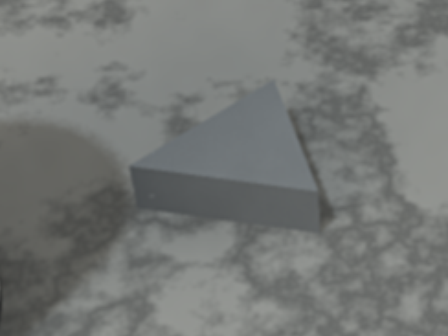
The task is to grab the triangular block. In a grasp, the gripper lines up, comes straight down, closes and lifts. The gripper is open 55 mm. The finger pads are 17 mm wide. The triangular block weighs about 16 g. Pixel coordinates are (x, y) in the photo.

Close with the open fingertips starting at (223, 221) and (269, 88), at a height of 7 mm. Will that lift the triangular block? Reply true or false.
true
